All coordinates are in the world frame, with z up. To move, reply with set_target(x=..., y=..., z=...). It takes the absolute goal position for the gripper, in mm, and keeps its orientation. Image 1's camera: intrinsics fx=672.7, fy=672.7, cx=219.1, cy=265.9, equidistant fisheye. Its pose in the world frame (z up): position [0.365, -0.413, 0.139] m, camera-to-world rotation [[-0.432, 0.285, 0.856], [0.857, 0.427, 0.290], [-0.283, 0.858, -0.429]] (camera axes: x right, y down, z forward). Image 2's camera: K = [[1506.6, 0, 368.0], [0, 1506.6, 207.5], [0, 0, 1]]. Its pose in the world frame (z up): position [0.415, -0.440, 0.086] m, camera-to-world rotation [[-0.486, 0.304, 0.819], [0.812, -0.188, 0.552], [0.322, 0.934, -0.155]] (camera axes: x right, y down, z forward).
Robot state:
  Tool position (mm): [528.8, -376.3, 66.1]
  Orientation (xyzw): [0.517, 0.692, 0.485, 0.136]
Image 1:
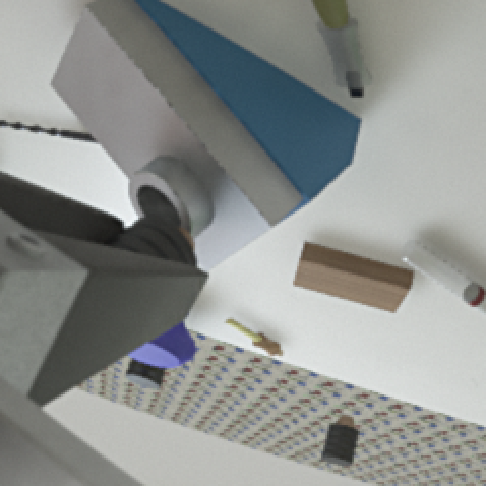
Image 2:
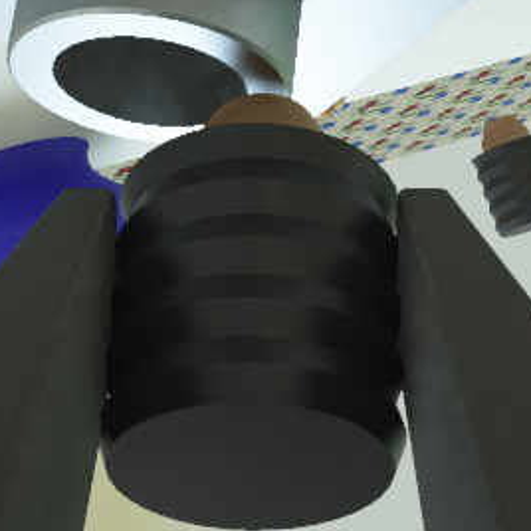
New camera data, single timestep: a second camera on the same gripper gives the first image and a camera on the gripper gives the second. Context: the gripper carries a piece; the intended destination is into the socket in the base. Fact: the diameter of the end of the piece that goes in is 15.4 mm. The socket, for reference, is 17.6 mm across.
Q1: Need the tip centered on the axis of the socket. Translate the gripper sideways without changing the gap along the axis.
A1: set_target(x=529.8, y=-386.2, z=61.2)
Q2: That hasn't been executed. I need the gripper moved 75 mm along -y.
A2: set_target(x=528.8, y=-451.3, z=66.1)
